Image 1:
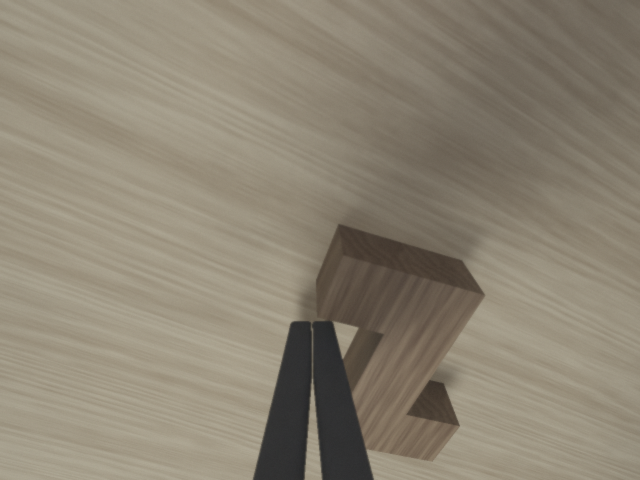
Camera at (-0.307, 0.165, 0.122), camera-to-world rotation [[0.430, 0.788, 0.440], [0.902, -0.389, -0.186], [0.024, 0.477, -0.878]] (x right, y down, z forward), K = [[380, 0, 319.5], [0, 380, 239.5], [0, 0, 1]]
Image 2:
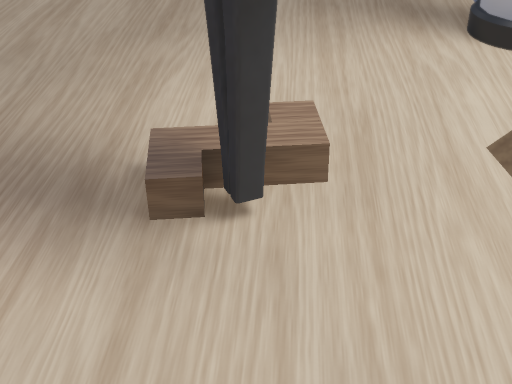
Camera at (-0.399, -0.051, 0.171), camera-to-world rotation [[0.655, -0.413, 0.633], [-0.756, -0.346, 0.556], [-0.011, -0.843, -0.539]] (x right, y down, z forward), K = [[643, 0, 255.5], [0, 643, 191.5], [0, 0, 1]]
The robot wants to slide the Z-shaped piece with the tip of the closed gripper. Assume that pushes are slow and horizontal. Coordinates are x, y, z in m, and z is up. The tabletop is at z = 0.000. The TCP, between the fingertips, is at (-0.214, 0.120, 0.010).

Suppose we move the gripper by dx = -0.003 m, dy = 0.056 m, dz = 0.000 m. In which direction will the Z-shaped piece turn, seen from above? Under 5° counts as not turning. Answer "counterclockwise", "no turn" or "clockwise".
clockwise

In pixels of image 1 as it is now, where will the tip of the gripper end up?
(449, 275)

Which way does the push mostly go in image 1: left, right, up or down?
right

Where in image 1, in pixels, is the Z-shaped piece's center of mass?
(390, 355)
